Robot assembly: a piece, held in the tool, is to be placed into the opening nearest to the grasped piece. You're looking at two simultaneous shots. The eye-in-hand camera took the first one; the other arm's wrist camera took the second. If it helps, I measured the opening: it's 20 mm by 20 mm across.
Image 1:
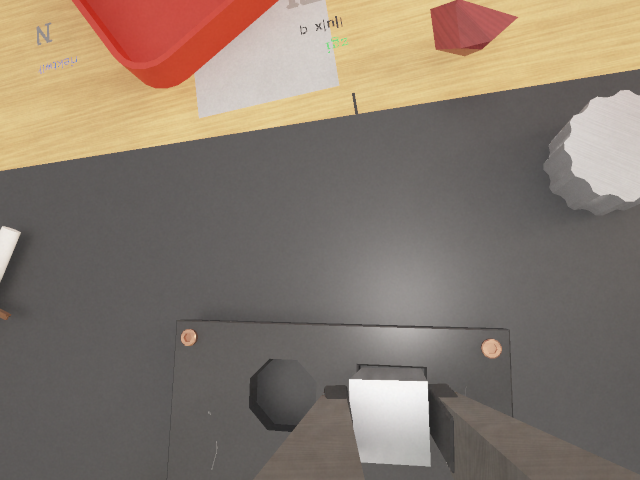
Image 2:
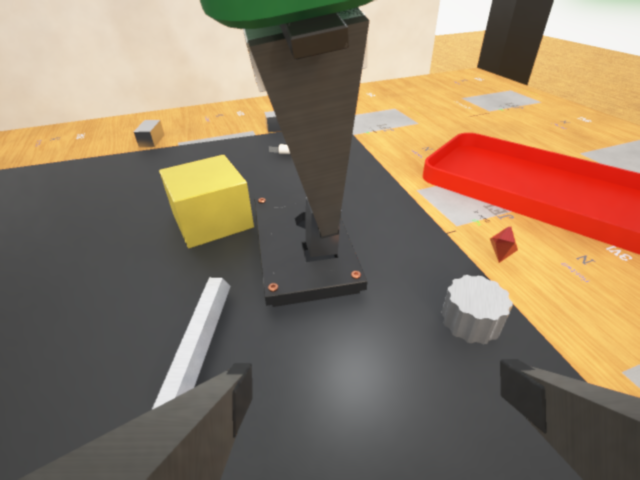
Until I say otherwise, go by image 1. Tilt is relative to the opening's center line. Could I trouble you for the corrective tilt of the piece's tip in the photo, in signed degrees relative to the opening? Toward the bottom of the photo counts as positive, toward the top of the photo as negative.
-3°

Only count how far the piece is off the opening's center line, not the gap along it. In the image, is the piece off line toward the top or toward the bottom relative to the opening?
Toward the top

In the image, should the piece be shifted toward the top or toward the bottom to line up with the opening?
Toward the bottom

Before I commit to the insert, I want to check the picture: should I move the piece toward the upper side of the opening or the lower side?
Move it toward the lower side in the picture.
